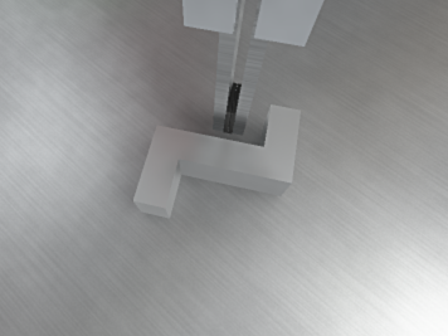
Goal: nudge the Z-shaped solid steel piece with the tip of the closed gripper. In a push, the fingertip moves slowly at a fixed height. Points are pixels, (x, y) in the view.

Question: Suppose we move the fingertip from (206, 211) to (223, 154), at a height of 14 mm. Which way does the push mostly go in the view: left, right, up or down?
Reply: up

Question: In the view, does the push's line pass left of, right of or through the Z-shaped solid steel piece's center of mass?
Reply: Through it

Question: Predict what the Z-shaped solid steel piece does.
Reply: It slides along with almost no turn.
